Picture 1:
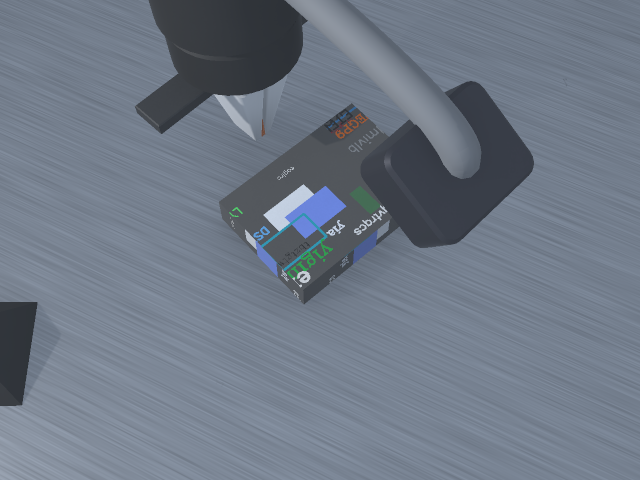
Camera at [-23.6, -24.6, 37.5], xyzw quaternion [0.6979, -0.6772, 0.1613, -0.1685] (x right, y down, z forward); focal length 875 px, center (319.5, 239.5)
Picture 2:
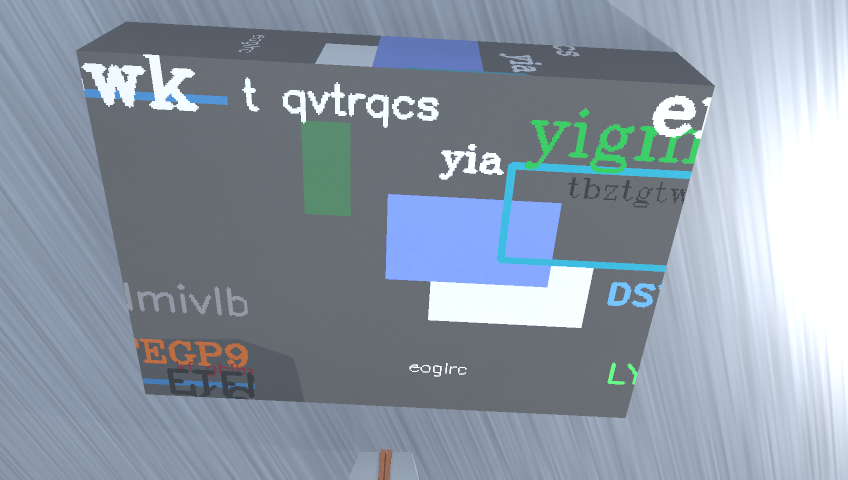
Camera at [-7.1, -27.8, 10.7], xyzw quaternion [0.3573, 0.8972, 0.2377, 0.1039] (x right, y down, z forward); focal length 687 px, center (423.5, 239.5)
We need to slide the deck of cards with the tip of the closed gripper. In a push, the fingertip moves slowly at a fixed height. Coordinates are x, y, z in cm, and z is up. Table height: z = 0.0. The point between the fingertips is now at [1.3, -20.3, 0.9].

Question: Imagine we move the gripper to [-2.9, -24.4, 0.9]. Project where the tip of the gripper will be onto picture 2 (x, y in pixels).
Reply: [392, 221]

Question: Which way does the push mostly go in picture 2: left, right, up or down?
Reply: up

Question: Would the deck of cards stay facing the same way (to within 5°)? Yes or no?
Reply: Yes
